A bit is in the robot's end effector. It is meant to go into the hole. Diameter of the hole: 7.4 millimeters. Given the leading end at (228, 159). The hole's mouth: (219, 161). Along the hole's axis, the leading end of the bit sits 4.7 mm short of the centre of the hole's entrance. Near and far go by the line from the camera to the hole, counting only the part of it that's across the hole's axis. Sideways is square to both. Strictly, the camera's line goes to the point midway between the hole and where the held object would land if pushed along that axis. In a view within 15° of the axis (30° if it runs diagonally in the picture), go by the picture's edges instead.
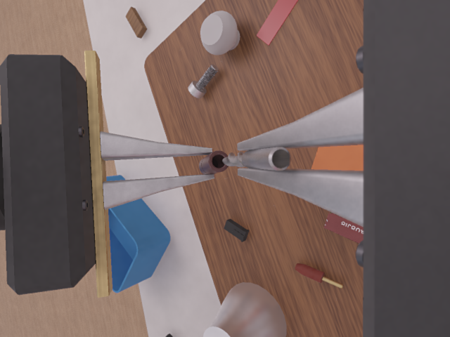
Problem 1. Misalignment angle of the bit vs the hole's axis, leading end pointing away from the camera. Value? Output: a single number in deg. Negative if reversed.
+6

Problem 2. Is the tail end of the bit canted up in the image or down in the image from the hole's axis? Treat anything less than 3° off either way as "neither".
down

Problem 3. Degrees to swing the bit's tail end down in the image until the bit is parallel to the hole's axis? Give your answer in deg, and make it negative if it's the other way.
-5

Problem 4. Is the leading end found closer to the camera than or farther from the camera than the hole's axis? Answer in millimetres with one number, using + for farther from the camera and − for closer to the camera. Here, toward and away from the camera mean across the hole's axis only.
+3.7

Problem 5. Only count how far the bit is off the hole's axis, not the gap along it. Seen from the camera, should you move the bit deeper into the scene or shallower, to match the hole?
Shallower
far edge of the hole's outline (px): (225, 158)
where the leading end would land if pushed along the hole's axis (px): (226, 160)
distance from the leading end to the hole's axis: 3.9 mm
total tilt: 7°
